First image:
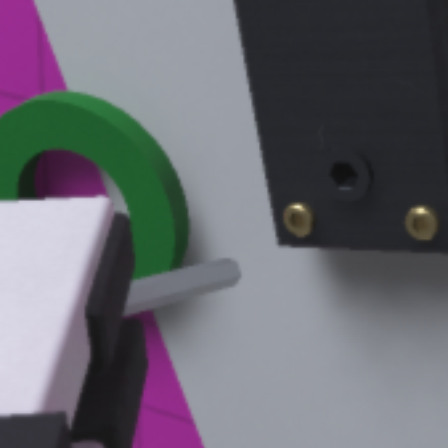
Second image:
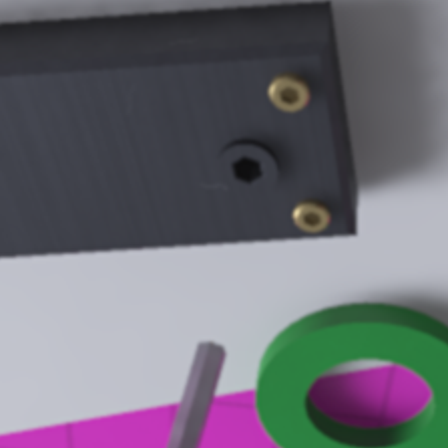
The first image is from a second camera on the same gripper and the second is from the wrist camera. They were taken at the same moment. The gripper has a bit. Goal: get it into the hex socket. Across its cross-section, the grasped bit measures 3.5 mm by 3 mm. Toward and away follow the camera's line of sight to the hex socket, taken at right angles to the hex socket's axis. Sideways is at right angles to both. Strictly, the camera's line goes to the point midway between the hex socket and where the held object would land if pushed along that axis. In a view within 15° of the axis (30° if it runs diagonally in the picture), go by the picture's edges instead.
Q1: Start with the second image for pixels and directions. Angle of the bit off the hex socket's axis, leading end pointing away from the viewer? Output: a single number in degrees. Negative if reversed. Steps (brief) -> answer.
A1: Leading end at (212, 347)
10 mm back along its center line: (189, 426)
If it were straight, that would be at (203, 412)
The difference has a component of 20.3 px away from the viewer
At about 6.08 px/mm, that's 20.3 / 6.08 = 3.3 mm
Its back end leans asin(3.3 / 10) = 19° that way, so its leading end points toward the viewer
So: -19

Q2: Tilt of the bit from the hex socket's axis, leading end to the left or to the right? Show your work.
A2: Leading end at (212, 347)
10 mm back along its center line: (189, 426)
If it were straight, that would be at (203, 412)
The difference has a component of 12.5 px to the left
At about 9.36 px/mm, that's 12.5 / 9.36 = 1.3 mm
Its back end leans asin(1.3 / 10) = 7° that way, so its leading end points to the right
So: right
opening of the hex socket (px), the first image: (343, 175)
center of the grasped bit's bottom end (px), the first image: (232, 271)
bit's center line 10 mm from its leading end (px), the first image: (167, 288)
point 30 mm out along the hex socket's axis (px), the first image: (244, 267)
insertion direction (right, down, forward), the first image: [0.38, -0.40, 0.83]
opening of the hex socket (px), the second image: (247, 170)
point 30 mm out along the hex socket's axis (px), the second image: (226, 328)
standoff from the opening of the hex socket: 33.4 mm
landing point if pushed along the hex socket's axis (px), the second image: (238, 168)
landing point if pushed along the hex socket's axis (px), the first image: (345, 167)
